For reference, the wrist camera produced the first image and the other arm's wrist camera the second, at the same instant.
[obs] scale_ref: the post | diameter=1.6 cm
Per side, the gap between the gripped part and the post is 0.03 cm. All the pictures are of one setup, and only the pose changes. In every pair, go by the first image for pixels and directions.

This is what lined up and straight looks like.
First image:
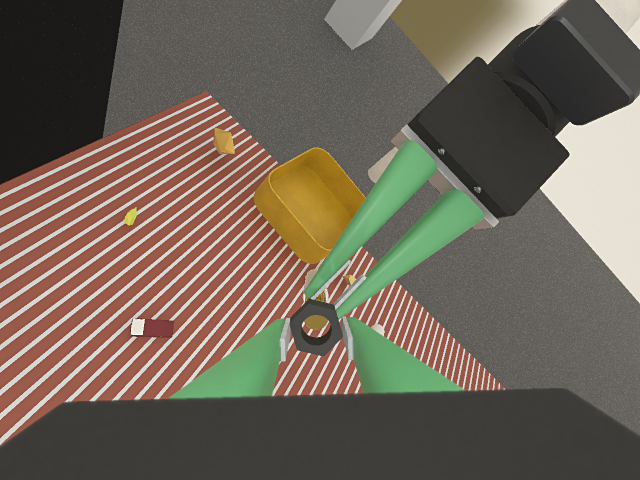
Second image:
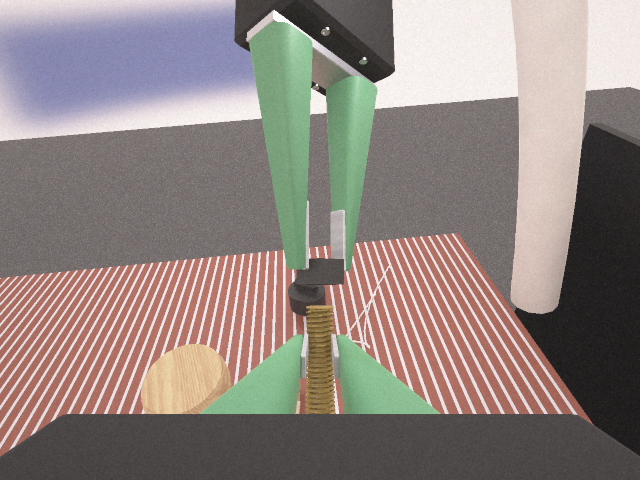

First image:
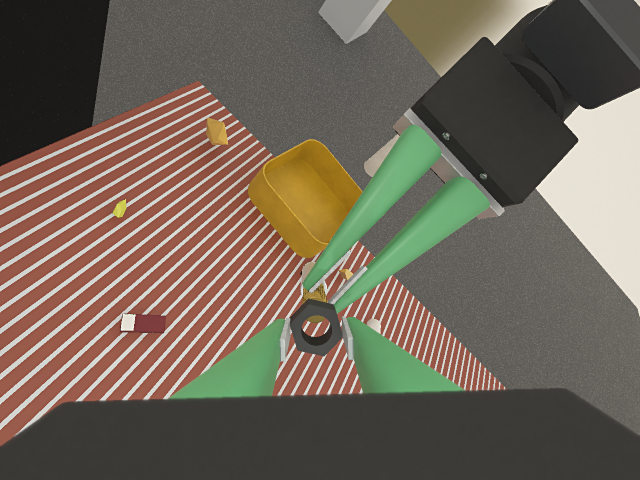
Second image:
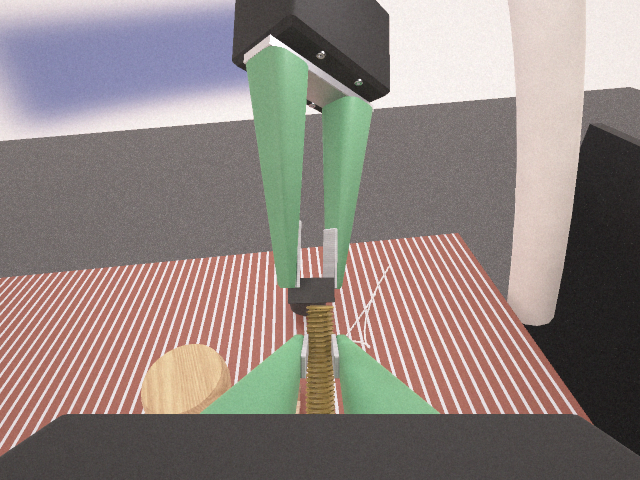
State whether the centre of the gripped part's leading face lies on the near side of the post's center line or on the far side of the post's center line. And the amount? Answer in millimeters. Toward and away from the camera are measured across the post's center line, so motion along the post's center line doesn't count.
Far side, 7 mm

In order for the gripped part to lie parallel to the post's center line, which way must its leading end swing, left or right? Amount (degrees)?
Right, 1.4°

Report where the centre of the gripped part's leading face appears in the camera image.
(315, 322)

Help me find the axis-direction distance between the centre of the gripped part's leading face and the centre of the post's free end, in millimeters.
2 mm

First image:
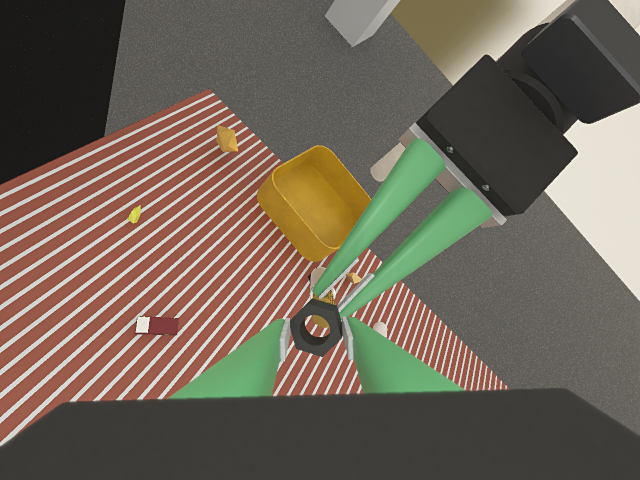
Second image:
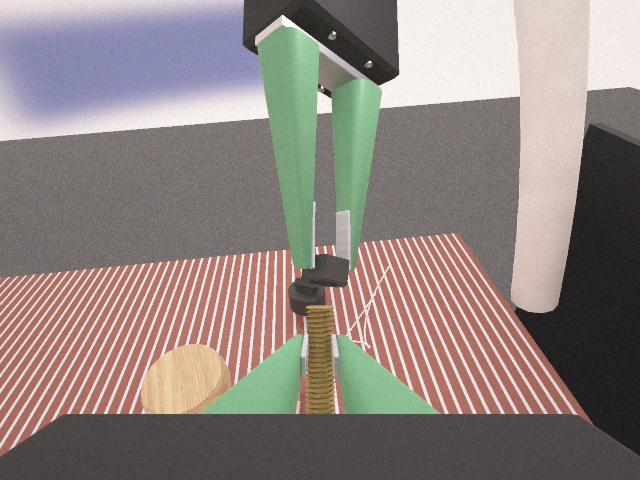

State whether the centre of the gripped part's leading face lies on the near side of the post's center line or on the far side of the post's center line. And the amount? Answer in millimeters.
Far side, 1 mm

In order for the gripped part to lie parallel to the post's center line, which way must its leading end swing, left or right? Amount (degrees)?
Left, 10.5°

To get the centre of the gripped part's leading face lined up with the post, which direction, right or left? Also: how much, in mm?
Right, 4 mm

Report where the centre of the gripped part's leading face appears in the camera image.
(319, 323)

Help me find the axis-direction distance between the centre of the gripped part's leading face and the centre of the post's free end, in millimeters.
13 mm

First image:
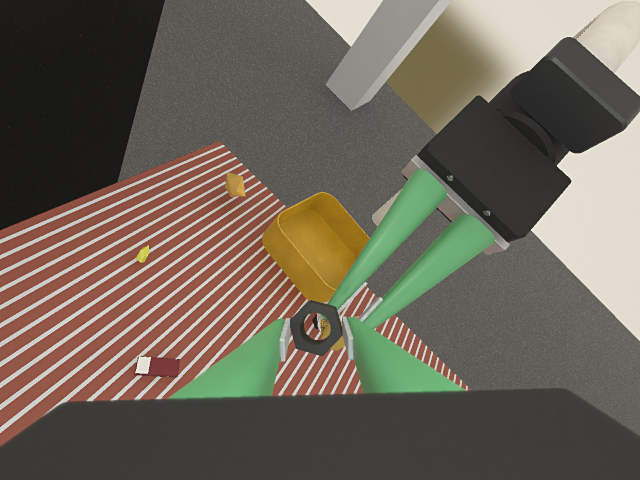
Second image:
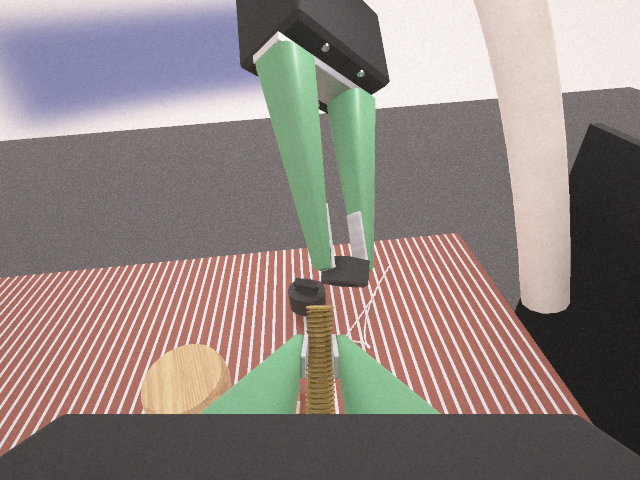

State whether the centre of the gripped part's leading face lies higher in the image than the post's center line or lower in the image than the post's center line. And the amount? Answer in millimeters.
Higher, 9 mm

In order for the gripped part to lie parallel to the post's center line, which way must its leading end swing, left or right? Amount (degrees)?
Left, 7.6°

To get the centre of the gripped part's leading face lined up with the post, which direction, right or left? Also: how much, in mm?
Right, 10 mm

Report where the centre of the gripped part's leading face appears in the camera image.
(318, 325)

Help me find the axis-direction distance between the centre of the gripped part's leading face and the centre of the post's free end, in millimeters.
12 mm
